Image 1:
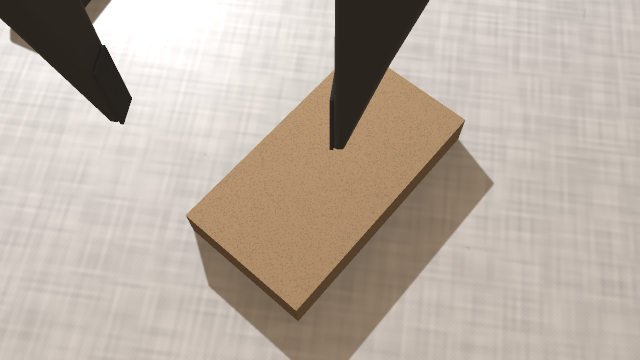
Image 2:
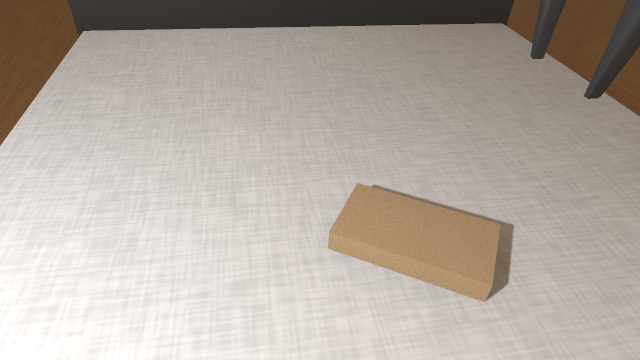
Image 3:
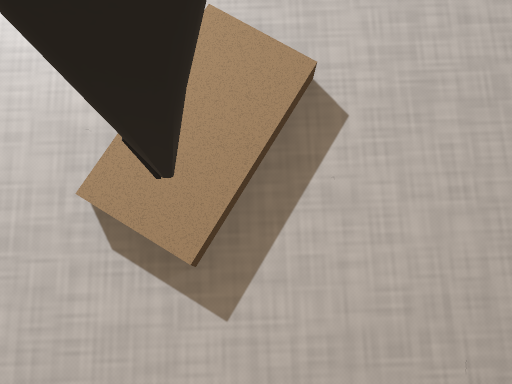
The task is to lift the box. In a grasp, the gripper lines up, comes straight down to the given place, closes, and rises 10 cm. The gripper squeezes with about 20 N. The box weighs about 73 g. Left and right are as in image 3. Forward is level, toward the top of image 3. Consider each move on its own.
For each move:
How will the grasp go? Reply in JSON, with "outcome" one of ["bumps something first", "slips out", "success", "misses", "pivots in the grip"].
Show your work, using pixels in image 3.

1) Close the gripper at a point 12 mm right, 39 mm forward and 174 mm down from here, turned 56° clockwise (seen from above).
Open fingertips: (164, 143) and (218, 221)
Their height above the table: 15 mm
Way in: a finger hits the box at (154, 141).
Answer: {"outcome": "bumps something first"}

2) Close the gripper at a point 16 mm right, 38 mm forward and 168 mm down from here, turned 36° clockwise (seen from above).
Open fingertips: (155, 153) and (237, 208)
Their height above the table: 21 mm
Way in: a finger hits the box at (149, 157).
Answer: {"outcome": "bumps something first"}
